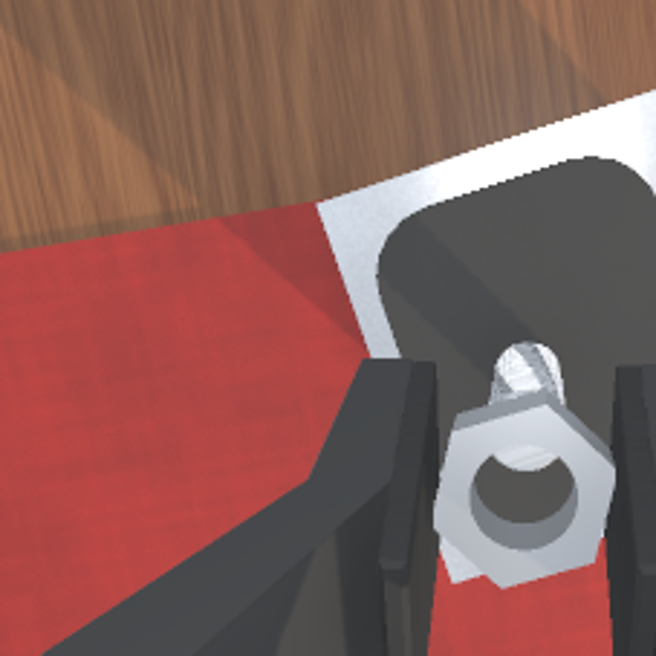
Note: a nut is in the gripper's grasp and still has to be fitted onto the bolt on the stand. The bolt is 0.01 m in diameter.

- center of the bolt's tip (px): (525, 432)
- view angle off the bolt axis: 13 degrees

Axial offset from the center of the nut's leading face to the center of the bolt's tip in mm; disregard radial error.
Can't tell exactly from nearly end-on: probably 7 to 22 mm. A side view would settle it.
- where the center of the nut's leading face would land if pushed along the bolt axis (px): (525, 432)

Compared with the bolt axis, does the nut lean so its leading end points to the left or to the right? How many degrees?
0 degrees
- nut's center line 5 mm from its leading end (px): (523, 488)
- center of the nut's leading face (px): (524, 475)
